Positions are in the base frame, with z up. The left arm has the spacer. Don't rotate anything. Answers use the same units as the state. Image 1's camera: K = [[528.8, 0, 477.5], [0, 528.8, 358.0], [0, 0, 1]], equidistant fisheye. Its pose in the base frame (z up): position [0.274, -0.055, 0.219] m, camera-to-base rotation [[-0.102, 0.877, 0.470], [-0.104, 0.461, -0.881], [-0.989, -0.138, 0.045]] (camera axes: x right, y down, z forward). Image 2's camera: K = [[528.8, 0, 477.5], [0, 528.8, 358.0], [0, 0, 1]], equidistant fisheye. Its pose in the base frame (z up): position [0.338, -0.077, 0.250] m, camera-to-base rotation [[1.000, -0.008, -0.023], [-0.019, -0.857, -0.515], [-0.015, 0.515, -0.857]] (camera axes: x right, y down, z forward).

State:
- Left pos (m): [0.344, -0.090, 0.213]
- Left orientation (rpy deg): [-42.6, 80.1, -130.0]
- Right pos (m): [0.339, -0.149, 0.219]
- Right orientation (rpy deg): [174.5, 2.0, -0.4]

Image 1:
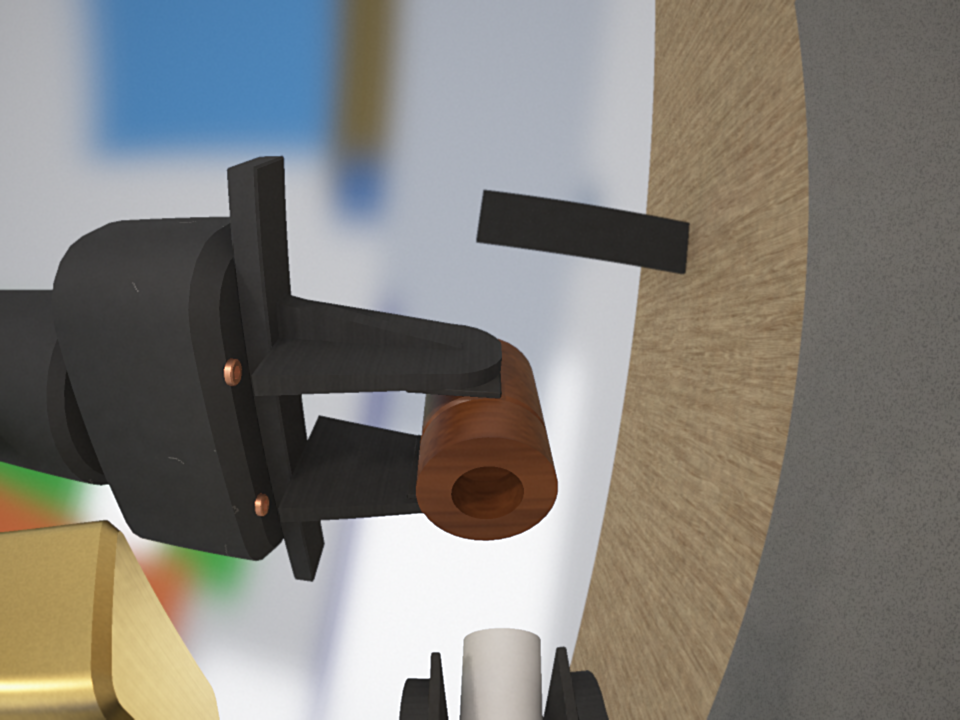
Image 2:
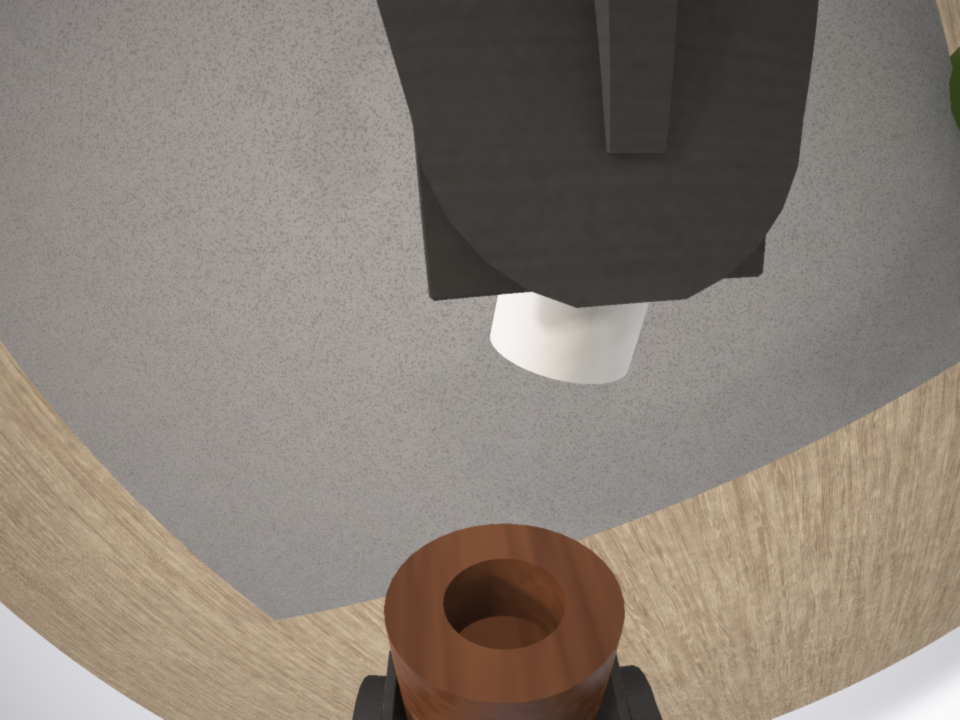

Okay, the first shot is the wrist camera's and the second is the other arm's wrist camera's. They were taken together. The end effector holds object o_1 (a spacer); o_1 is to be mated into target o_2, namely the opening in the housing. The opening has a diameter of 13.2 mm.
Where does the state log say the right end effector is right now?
[0.339, -0.149, 0.219]
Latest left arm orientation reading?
[-42.6, 80.1, -130.0]
